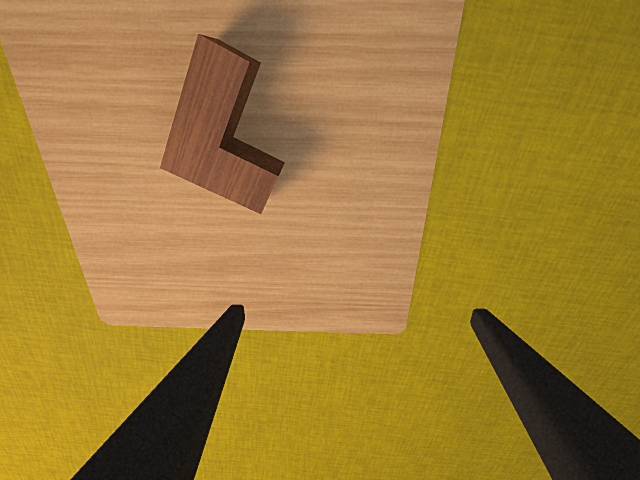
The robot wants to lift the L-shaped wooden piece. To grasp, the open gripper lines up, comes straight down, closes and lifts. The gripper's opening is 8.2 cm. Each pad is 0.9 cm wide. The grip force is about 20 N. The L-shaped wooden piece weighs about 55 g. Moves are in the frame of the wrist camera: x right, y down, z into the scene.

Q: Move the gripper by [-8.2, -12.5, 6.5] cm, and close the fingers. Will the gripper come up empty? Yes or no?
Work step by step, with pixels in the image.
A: Open fingertips: [122, 63] and [269, 63]
Their height above the table: 1.1 cm
Way in: clear.
The fingers overlap it by 2.1 cm from their tips.
Width at the pads: 2.8 cm
Once gripped, the pads press on it about 10° from head-on.
Weight: about 55 g
Center of mass: [223, 135], 3.9 cm horizontally from the middle of where it's gripped
The pads can hold that.
Answer: No
